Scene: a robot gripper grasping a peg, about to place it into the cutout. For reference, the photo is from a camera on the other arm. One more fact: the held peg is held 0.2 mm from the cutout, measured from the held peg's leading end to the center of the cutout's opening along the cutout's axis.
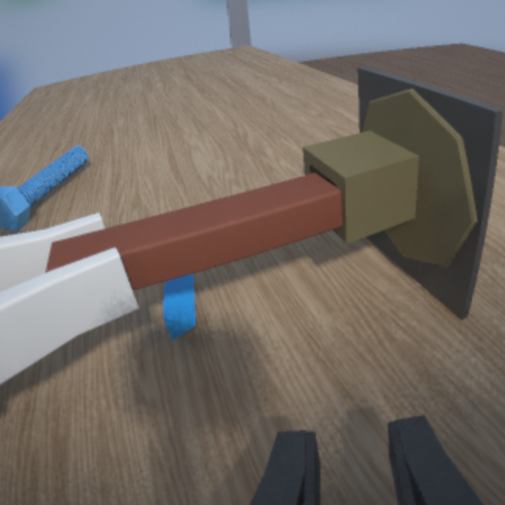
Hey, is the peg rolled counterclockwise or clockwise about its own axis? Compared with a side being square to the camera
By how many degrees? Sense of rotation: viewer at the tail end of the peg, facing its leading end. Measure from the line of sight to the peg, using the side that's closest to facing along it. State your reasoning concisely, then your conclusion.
Across its leading end, its midline runs from [327, 181] to [329, 215]
Square to the camera, that would run from [323, 180] to [334, 216]
So it's rolled about 29° clockwise
So: Clockwise, 29°
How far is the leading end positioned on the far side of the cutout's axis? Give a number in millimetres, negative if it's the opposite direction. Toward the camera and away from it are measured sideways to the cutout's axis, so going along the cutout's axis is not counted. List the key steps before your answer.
Leading end at [328, 198], cutout at [323, 193]
Gap along the axis ≈ 0.2 mm
Pushed straight in, it lands at [328, 198]
Its miss has a component of 3.5 px to the near side
Scale that way ≈ 0.91 px/mm
Offset = 3.5 / 0.91 = 3.8 mm
So: -3.8
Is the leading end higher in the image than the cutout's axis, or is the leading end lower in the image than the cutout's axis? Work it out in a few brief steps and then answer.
Leading end at [328, 198], cutout at [323, 193]
Gap along the axis ≈ 0.2 mm
Pushed straight in, it lands at [328, 198]
Its miss has a component of 6.4 px toward the bottom of the picture
Scale that way ≈ 2.29 px/mm
Offset = 6.4 / 2.29 = 2.8 mm
So: Lower
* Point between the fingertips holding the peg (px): [116, 257]
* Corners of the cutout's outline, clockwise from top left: [309, 163], [337, 185], [339, 225], [311, 200]
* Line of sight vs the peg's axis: 66°
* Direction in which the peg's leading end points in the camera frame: [0.90, -0.23, 0.36]
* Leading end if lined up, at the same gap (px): [323, 193]
